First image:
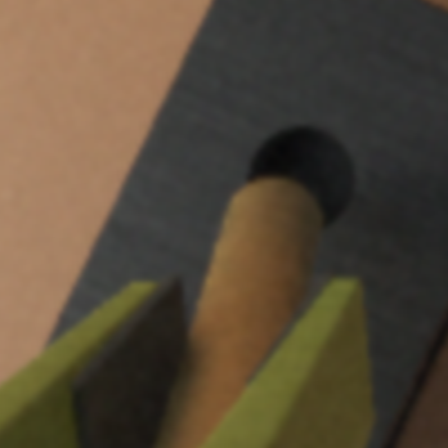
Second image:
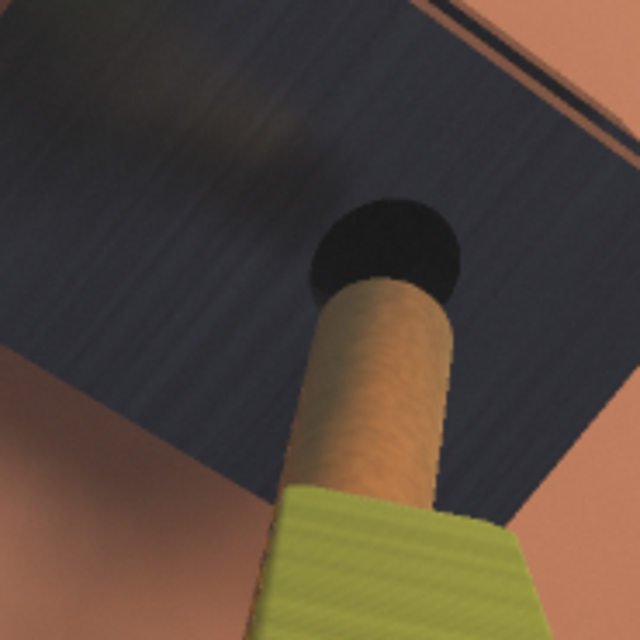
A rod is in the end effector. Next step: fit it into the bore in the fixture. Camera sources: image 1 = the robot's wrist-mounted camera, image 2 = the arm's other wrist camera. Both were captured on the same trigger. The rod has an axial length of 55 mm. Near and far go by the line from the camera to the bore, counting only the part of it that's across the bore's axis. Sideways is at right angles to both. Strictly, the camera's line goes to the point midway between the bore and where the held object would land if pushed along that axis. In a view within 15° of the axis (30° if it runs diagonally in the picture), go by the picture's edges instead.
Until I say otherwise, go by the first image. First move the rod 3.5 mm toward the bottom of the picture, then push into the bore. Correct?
No. That move goes the wrong way. Swing the rod's rear end 7° left and 20° toward the top of the picture, pivoting on its tip. Shift the rod 3.5 mm toward the top of the picture. Then slide it straight in.

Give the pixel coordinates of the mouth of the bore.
(301, 179)

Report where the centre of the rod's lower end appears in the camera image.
(274, 222)

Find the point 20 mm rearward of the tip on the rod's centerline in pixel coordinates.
(250, 319)

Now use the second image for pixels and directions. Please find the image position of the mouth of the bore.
(385, 270)

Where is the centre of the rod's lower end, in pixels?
(384, 339)

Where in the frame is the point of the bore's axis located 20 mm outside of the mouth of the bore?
(478, 416)

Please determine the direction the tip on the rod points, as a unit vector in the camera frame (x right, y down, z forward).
[0.09, -0.35, 0.93]

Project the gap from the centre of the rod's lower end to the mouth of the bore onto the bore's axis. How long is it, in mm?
11.1 mm

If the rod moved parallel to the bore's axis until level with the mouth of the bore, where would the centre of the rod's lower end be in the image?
(338, 262)

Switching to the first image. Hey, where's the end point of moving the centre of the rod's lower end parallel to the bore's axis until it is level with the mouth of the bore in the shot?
(299, 215)
